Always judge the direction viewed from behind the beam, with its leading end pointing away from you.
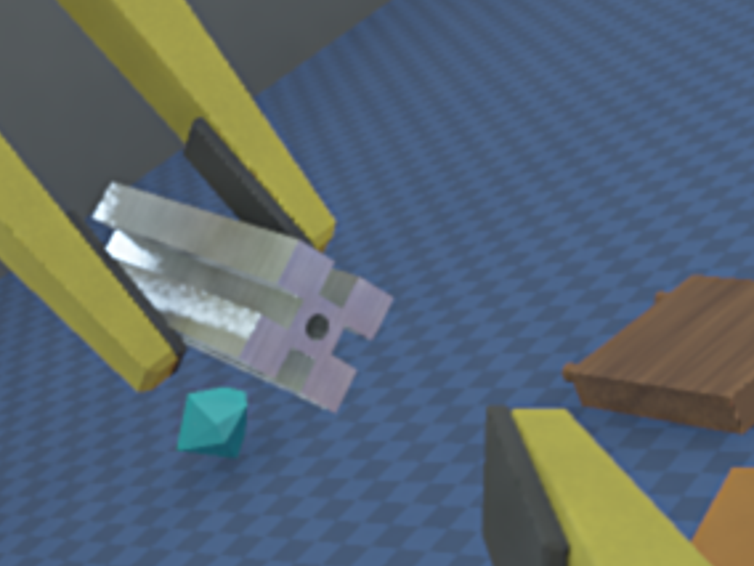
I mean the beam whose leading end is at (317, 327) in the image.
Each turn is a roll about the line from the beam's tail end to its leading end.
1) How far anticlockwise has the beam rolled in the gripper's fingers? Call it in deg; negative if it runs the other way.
-28
